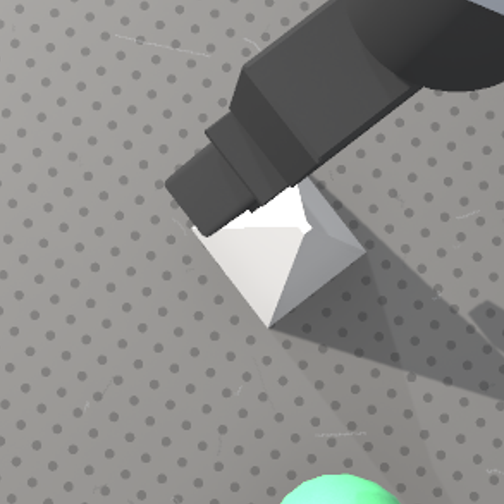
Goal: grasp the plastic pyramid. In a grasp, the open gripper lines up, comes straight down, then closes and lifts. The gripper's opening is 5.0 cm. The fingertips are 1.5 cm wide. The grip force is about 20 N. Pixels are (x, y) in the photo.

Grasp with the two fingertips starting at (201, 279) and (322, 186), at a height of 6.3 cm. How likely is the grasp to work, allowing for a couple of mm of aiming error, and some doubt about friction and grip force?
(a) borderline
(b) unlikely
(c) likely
c
